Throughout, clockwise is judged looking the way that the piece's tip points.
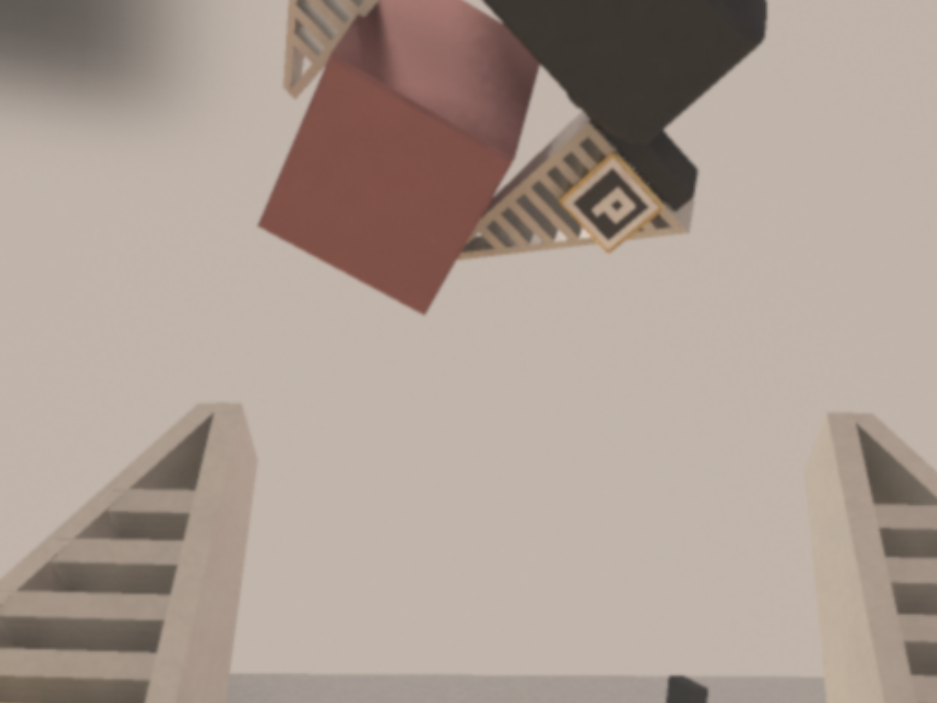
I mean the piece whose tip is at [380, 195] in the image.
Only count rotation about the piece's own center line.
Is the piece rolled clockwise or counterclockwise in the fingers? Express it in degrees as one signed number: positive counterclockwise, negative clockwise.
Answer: -16
